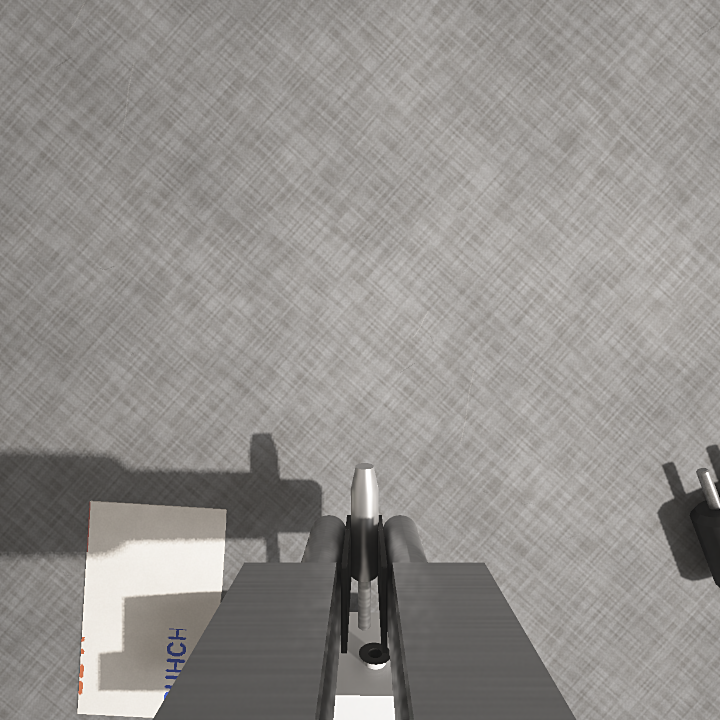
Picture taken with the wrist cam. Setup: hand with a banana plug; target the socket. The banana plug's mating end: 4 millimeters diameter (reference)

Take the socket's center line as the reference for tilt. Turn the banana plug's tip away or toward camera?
toward
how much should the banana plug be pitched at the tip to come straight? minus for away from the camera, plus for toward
+6.2°
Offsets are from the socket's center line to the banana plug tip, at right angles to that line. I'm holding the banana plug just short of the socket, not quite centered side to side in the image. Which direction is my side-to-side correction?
Rightward.
